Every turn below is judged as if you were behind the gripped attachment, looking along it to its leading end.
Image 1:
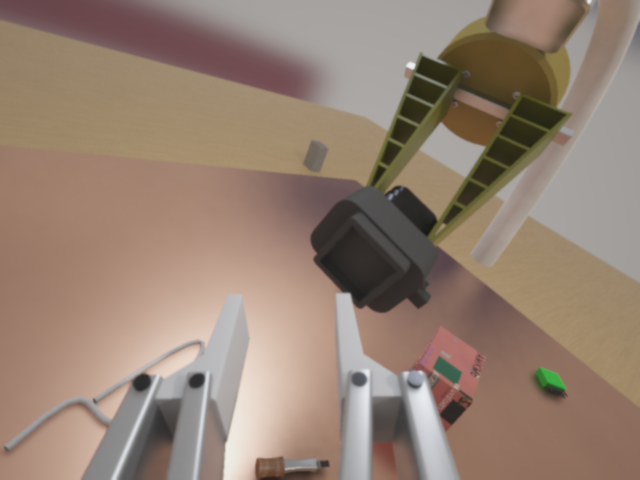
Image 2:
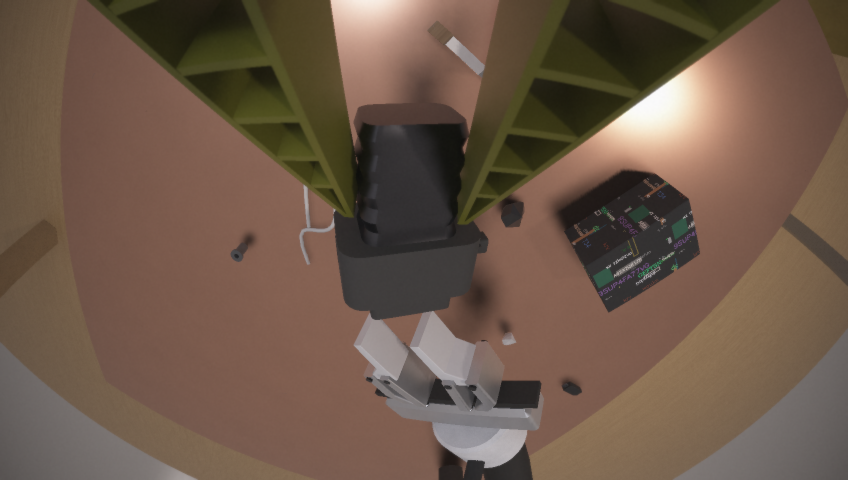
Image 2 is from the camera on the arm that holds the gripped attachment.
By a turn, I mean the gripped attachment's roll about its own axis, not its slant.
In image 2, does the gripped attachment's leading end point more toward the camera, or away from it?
Away
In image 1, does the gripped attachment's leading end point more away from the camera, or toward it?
Toward
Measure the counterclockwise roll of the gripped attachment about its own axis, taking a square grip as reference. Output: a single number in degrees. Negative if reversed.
17
